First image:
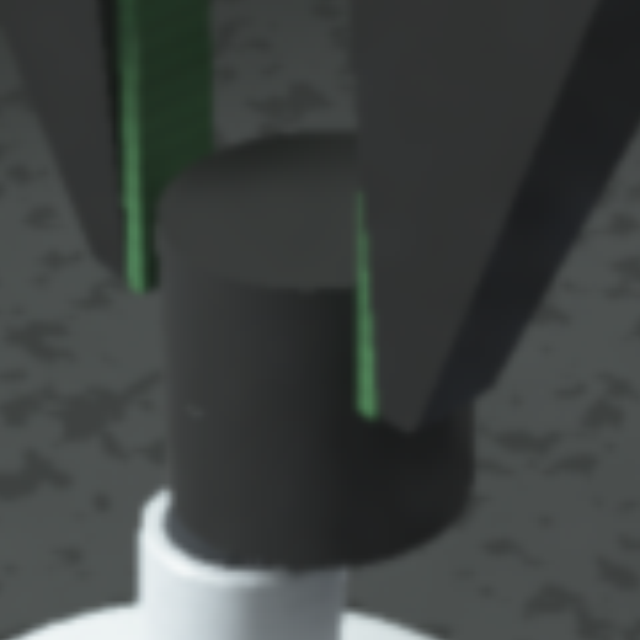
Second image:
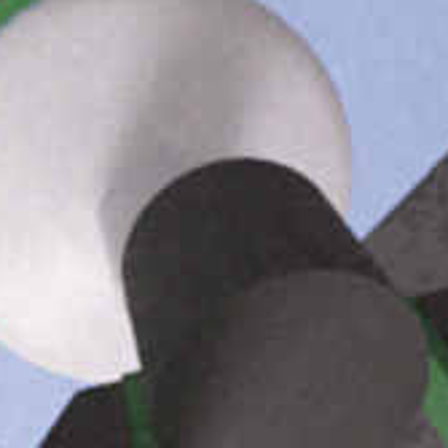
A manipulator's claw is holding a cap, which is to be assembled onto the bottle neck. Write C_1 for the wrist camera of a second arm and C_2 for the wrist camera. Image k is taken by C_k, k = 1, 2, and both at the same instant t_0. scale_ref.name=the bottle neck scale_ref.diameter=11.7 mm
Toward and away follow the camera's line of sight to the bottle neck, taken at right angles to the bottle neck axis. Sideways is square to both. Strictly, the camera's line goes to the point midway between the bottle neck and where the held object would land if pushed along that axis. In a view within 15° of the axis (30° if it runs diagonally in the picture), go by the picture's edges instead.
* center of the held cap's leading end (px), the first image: [319, 488]
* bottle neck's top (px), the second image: [190, 287]
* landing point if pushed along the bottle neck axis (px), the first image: [317, 531]
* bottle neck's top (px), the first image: [245, 523]
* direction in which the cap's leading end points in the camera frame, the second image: [0.01, -0.29, 0.96]
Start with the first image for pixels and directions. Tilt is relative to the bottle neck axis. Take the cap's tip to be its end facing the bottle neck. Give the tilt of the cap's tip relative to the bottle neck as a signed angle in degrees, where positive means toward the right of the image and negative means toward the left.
+2.9°
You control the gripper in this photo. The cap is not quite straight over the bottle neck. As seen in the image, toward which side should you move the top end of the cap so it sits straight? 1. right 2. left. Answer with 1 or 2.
1
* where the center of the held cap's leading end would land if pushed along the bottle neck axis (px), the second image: [224, 247]
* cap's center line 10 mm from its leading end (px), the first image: [318, 335]
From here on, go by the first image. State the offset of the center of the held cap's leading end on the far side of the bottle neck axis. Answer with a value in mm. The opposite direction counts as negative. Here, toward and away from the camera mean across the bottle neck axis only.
-0.5
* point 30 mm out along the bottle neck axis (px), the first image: [264, 51]
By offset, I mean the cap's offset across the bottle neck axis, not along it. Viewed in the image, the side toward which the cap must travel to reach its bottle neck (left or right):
Left
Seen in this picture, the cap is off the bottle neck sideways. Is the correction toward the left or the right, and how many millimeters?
Toward the left, 4.1 mm
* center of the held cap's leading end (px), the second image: [233, 263]
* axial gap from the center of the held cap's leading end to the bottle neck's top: 2.9 mm
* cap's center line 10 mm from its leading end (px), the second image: [264, 331]
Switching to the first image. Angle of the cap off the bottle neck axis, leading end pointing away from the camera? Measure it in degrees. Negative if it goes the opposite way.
-0.3
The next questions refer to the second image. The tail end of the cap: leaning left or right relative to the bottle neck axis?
left
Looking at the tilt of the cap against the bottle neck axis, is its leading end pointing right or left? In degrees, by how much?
2.7° right
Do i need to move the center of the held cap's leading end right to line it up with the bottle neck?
no
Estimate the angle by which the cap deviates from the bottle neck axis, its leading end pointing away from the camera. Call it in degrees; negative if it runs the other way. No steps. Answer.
-1.2
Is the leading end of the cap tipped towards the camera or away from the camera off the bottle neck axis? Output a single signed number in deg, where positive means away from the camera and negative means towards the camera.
-1.2
